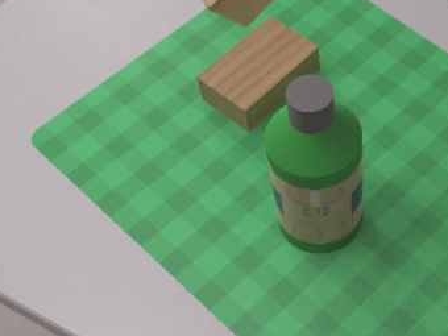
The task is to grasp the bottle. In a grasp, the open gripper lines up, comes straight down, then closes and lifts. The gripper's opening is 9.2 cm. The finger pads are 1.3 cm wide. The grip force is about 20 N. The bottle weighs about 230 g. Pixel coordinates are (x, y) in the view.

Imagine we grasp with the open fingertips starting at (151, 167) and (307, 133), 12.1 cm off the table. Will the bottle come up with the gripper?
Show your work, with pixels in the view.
Way in: a finger hits the bottle at (305, 112).
Answer: No
